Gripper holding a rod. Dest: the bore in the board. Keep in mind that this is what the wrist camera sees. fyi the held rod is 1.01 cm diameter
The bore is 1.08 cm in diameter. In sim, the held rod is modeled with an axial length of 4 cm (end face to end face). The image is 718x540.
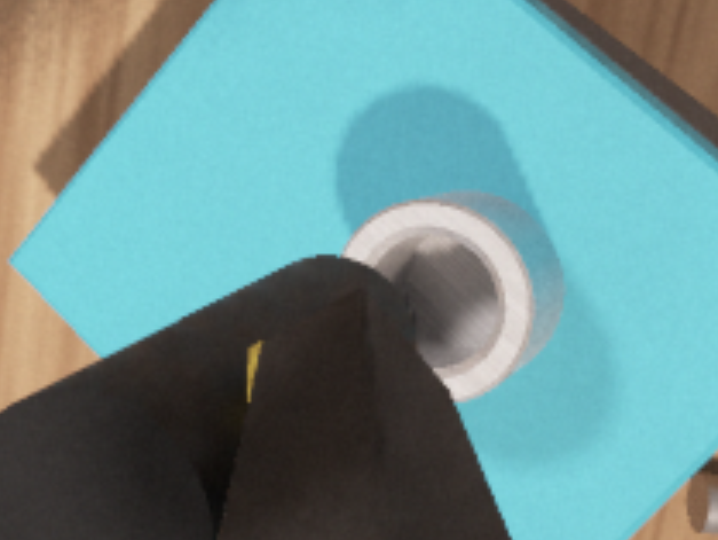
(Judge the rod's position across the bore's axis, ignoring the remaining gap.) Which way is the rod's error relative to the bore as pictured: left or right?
Right
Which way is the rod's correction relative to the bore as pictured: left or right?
Left
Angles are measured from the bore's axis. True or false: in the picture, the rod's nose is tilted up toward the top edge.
True
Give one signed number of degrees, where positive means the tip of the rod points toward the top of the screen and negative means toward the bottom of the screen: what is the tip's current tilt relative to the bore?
1.7
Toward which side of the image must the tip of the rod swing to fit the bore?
Right
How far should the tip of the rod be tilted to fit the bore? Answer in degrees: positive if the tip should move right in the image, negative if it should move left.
+4.8°
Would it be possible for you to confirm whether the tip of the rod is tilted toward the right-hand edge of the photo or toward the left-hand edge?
It is tilted toward the left-hand edge.
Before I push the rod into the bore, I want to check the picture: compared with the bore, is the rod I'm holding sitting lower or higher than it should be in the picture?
higher
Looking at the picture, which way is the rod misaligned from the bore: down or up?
Up
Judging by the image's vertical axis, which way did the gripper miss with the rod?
Up
